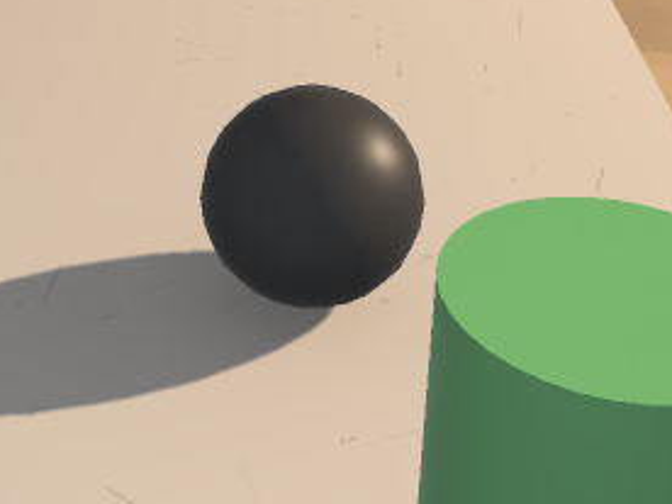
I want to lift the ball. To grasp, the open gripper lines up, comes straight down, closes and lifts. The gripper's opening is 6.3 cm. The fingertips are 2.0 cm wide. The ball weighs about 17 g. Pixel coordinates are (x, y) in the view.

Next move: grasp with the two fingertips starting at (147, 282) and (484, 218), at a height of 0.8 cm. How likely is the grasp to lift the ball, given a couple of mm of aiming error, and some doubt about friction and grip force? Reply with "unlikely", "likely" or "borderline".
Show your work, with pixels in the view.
Way in: clear.
The fingers overlap it by 3.0 cm from their tips.
Width at the pads: 3.7 cm
Once gripped, the pads press on it head-on.
Weight: about 17 g
Center of mass: (311, 195), 0.1 cm horizontally from the middle of where it's gripped
The pads can hold that.
Answer: likely
